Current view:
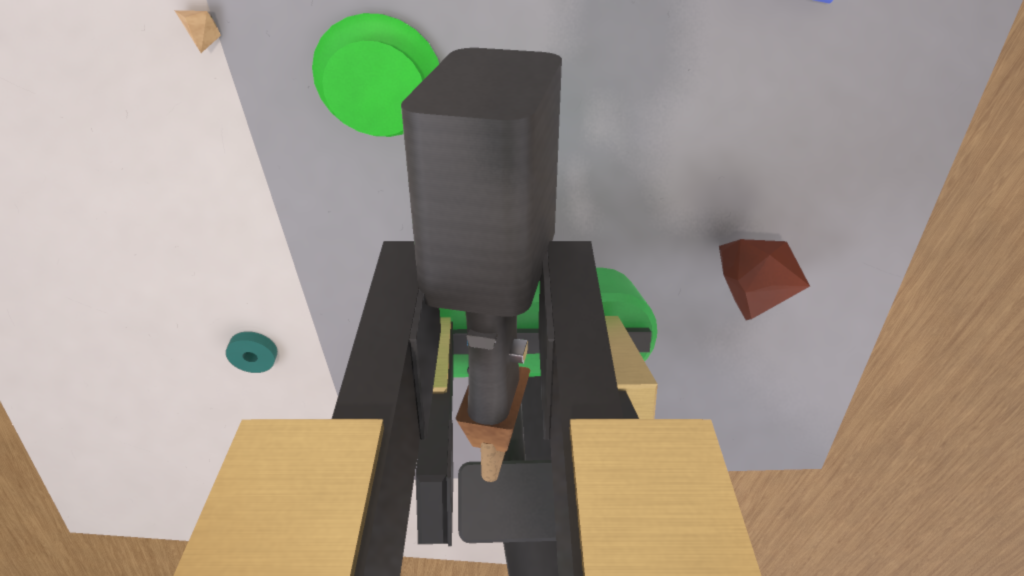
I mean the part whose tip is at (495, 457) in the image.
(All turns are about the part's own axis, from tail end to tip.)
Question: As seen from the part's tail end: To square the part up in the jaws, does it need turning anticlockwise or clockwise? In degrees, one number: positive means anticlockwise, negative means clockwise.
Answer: 12
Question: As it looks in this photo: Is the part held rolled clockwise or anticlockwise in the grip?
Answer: Clockwise
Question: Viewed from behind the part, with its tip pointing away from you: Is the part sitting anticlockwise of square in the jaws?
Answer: No
